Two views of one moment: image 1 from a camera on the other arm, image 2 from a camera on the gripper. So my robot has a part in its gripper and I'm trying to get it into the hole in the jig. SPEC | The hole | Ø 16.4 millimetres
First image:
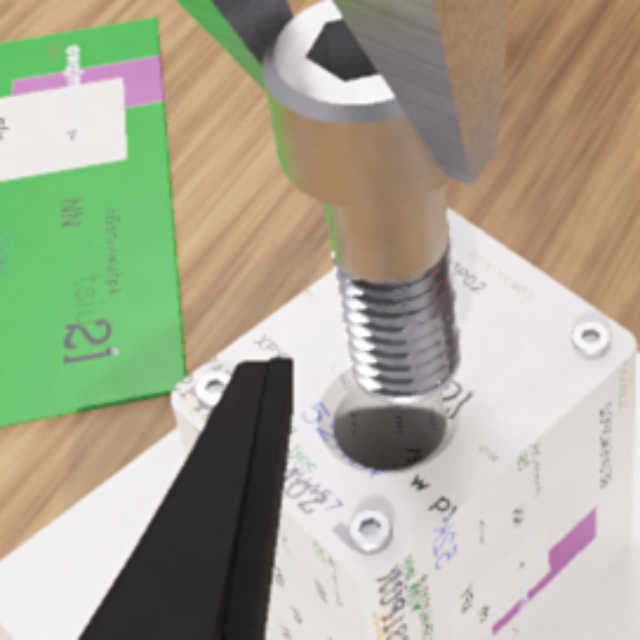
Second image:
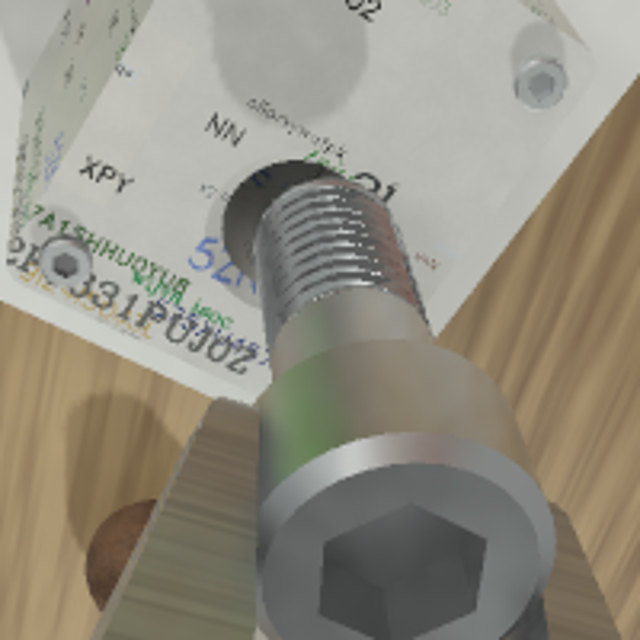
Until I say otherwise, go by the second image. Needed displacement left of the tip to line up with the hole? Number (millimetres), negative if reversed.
3
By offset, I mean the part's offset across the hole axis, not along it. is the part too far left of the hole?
no
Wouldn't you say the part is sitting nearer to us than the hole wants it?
Yes
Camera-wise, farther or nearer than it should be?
Nearer
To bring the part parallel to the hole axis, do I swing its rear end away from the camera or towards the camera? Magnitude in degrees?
1° away
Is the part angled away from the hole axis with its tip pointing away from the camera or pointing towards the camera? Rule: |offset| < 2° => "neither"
neither
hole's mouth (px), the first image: (388, 413)
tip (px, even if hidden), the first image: (406, 362)
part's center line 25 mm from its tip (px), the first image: (389, 233)
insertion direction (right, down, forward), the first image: [0.08, 0.80, 0.59]
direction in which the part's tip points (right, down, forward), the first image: [0.10, 0.81, 0.57]
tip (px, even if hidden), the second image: (326, 243)
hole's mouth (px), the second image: (296, 235)
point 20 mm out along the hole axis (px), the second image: (317, 328)
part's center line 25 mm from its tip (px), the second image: (354, 365)
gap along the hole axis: 8 mm
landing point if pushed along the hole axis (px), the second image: (317, 209)
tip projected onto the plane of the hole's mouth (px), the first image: (410, 398)
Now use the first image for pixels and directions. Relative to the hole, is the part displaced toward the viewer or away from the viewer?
Away from the viewer
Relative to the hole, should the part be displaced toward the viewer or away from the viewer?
Toward the viewer
